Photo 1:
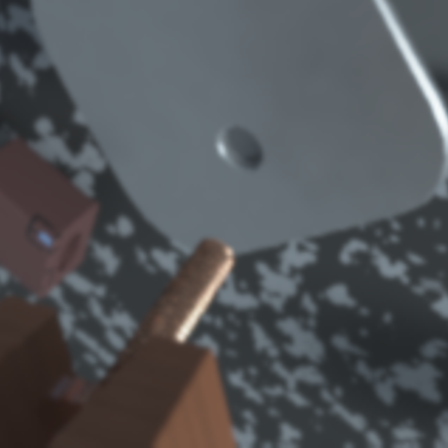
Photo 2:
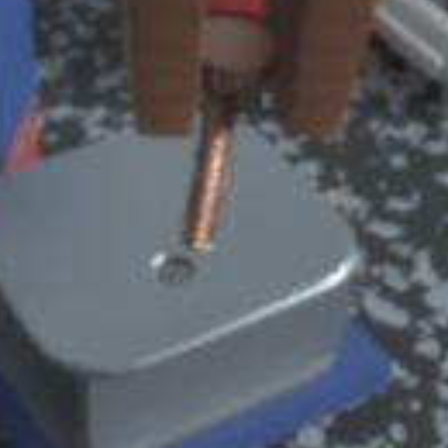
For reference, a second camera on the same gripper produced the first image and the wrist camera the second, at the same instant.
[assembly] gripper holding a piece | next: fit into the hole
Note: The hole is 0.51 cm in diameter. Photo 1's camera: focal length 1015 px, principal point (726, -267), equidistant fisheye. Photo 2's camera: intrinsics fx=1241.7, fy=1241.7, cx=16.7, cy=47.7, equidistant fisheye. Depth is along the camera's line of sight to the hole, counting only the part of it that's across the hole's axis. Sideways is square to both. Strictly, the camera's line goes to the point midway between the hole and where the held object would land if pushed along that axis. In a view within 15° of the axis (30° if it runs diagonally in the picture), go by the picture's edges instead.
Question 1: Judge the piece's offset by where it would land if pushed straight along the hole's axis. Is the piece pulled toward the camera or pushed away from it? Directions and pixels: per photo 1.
pushed
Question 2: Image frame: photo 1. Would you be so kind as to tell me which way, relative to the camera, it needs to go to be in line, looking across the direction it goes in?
Toward the camera
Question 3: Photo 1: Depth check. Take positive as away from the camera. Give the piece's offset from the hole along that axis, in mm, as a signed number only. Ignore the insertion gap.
+3.1
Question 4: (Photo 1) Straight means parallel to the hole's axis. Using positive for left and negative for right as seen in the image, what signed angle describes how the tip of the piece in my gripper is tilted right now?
4°
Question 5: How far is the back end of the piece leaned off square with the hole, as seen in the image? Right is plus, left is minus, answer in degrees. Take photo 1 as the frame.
4°
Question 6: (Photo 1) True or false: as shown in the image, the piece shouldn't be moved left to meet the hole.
False
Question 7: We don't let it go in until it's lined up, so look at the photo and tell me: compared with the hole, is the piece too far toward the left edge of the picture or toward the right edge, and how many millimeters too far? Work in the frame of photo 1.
Toward the right edge, 5.4 mm
